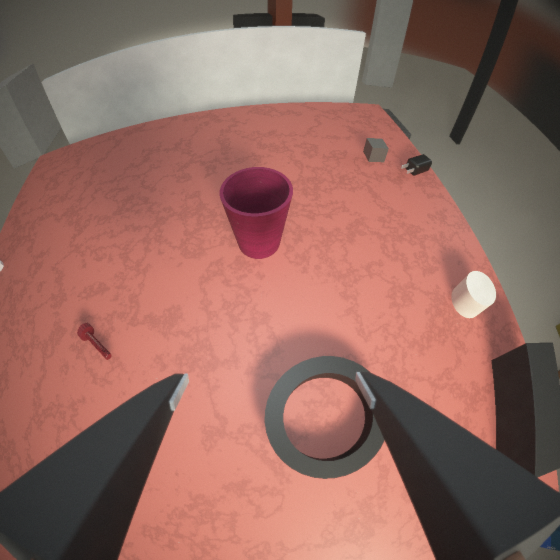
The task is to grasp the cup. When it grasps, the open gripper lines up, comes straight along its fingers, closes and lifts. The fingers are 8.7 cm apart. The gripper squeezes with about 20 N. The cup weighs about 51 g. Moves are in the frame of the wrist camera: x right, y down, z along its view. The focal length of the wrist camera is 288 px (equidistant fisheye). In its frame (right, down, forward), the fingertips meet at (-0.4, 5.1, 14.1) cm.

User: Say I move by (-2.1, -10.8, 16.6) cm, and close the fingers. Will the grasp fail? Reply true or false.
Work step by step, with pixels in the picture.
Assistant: Open fingertips: (217, 227) and (297, 226)
Their height above the table: 2.7 cm
Way in: clear.
The fingers overlap it by 5.3 cm from their tips.
Width at the pads: 5.5 cm
Once gripped, the pads press on it about 10° from head-on.
Weight: about 51 g
Center of mass: (257, 219)
The pads can hold that.
Answer: false
